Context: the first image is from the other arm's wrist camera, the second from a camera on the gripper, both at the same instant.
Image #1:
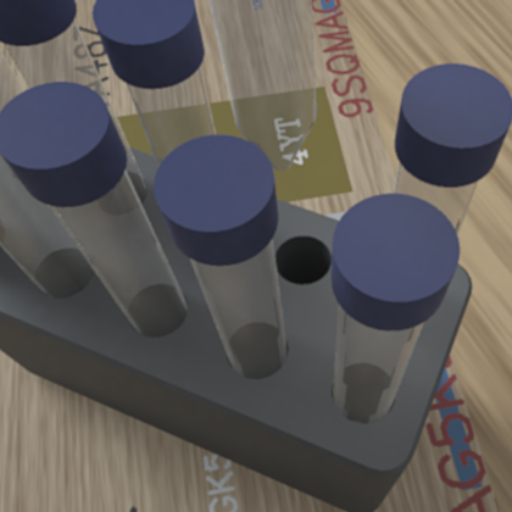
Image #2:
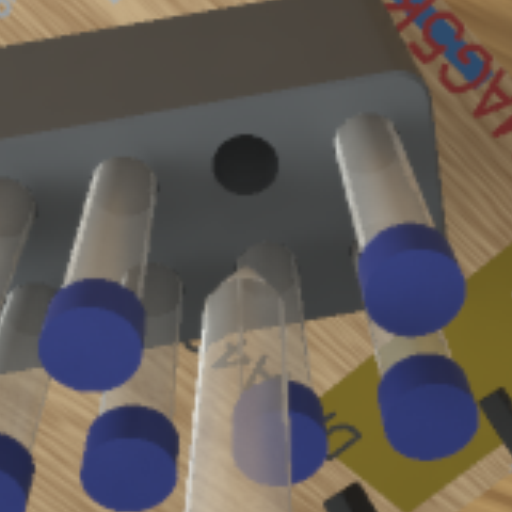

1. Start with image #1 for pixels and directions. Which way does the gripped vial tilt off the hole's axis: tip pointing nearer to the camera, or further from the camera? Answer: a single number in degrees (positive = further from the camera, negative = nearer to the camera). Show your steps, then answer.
If it were straight, the gripped vial would be seen about 40° from end-on
It's seen about 42° from end-on
Its back end leans 42 - 40 = 2° further from the camera, so its tip points nearer to the camera
So: -2
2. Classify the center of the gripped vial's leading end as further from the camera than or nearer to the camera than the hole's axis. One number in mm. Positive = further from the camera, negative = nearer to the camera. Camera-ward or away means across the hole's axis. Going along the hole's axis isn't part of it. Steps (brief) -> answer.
Image #1: tip at (281, 164), hole at (303, 259)
Image #2: tip at (245, 275), hole at (245, 165)
Let g be the gap along the axis, d the offset away from image #1's camera, and s the offset to the right in image #1
s ≈ -3.3 mm
In image #1 it looks 18.6 mm out along the axis: 0.52 g + 0.85 d + 0.02 s = 18.6
In image #2 it looks 20.8 mm out along the axis: 0.41 g - 0.74 d - 0.53 s = 20.8
Solving: g = 40.9 mm, d = -3.1 mm
So: -3.1
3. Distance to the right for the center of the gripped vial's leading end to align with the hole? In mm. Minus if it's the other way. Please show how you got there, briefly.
Tip at (281, 164), hole at (303, 259)
Gap along the axis ≈ 40.8 mm
Pushed straight in, it lands at (291, 270)
Its miss has a component of 12.6 px to the left
Scale that way ≈ 3.87 px/mm
Offset = 12.6 / 3.87 = 3.3 mm
So: 3.3
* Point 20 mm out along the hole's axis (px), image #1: (300, 214)
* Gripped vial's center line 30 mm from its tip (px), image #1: (264, 24)
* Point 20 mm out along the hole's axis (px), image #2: (247, 205)
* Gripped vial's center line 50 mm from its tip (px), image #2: (240, 453)
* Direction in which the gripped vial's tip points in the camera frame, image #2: [-0.04, -0.43, 0.90]
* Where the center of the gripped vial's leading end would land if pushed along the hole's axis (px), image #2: (242, 182)
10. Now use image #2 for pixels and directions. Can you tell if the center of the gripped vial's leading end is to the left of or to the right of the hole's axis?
Left
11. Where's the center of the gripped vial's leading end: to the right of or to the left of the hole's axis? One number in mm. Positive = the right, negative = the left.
-0.9
